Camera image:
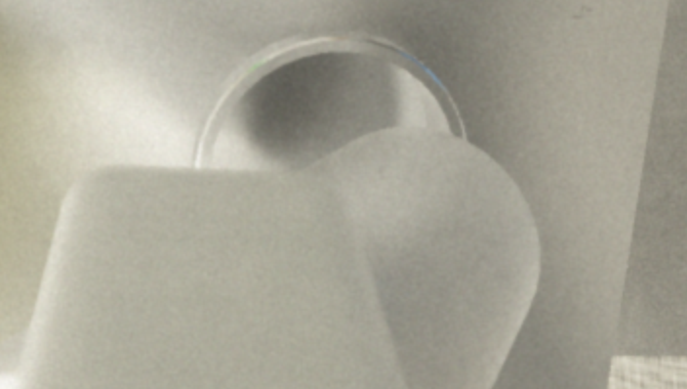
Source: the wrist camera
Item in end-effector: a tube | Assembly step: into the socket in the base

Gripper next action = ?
Tilt the tube's tail end 30 degrees right and 11 degrees down in the image, pivoting on its tip. Move the tube 6.5 mm left and 2.7 mm up in the image. Then push it straight in.

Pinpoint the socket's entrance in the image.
(333, 171)

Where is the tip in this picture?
(415, 245)

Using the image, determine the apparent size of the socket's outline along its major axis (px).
248 px

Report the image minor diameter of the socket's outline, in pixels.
228 px

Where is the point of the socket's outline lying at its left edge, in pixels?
(210, 174)

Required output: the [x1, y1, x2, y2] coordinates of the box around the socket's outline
[210, 52, 454, 284]

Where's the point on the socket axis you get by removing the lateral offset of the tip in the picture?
(368, 228)

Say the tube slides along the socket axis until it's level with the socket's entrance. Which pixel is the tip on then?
(375, 186)

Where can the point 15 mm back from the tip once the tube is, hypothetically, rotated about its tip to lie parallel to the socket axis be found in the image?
(453, 300)
